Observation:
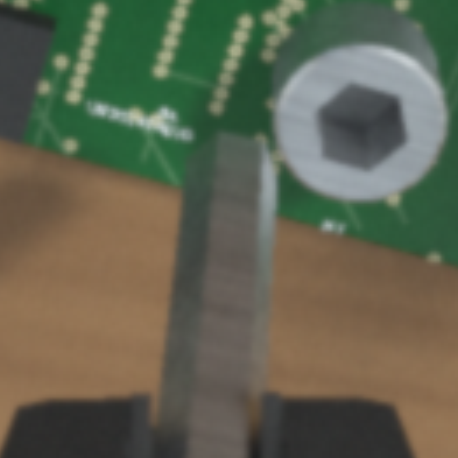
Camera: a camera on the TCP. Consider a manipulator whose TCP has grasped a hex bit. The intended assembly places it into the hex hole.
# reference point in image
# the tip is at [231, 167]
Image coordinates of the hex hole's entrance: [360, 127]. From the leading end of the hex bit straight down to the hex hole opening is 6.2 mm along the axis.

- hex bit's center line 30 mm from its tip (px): [210, 426]
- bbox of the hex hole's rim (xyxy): [313, 83, 407, 170]
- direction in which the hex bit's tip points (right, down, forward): [0.03, -0.58, 0.81]
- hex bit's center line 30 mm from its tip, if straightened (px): [228, 388]
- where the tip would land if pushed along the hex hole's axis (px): [232, 130]
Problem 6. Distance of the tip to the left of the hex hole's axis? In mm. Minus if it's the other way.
9.7
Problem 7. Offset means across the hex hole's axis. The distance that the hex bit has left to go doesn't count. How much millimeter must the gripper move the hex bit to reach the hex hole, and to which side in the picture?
9.7 mm to the right
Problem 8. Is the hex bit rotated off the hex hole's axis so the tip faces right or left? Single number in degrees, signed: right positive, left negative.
2
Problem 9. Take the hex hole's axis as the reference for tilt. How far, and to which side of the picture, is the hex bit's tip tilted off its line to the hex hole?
2° to the right
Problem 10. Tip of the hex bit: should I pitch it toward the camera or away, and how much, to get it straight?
Away, 5°
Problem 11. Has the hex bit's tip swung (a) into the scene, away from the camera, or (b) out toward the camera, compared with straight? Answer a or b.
b
